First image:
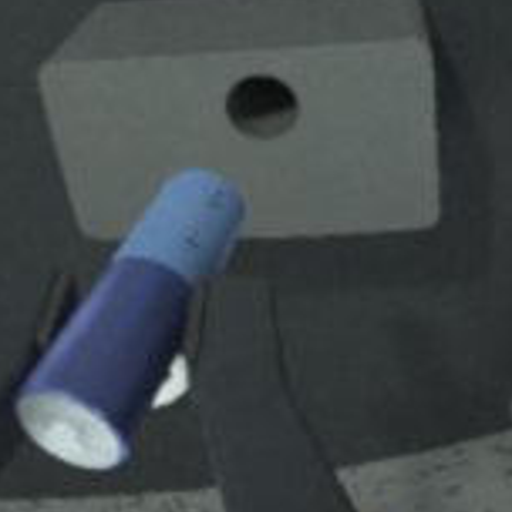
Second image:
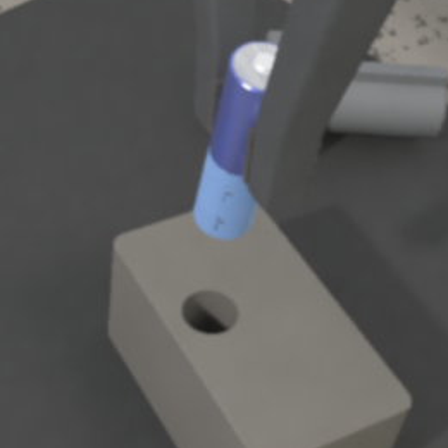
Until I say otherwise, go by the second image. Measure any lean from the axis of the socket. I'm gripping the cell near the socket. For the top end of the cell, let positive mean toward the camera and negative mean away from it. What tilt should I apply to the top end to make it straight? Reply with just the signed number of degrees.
-7
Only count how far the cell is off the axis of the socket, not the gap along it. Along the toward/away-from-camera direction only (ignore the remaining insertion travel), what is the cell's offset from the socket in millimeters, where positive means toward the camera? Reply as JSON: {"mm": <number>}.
{"mm": 5}
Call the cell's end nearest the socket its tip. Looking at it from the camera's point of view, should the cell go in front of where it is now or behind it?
behind
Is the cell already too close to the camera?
Yes
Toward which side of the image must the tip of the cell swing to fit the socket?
Right
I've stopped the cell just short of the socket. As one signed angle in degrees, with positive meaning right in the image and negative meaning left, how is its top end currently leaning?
4°
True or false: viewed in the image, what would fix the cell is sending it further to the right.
True
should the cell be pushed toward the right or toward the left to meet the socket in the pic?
toward the right
